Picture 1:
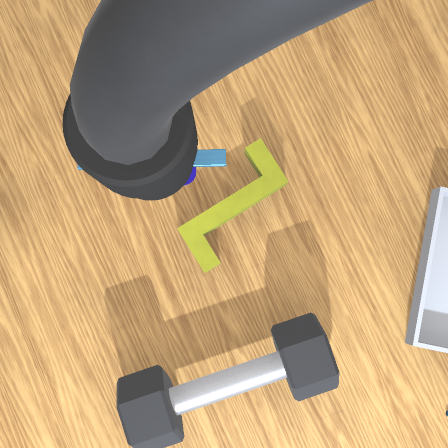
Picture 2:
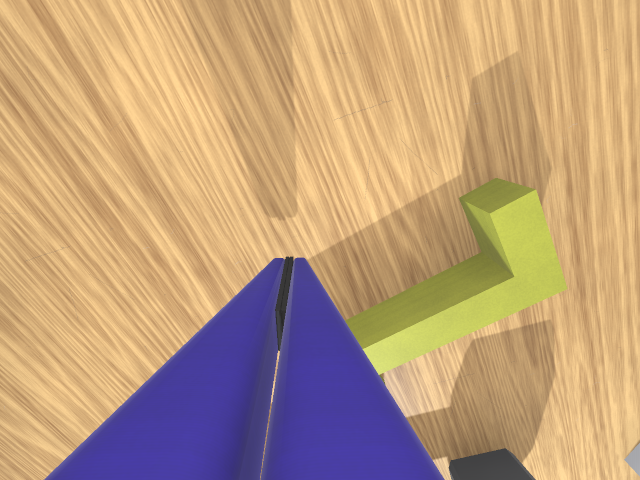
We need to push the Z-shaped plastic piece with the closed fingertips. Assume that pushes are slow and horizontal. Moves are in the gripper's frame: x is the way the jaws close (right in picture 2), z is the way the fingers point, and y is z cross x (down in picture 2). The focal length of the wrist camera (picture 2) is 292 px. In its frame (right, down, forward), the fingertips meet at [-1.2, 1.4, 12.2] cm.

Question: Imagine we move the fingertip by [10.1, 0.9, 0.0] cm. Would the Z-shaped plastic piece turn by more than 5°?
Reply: Yes.

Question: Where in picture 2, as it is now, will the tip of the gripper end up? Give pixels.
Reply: [523, 288]

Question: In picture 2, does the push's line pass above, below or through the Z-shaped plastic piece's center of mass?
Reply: Above it

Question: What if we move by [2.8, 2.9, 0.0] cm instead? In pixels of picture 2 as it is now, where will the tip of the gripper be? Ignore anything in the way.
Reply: [354, 328]
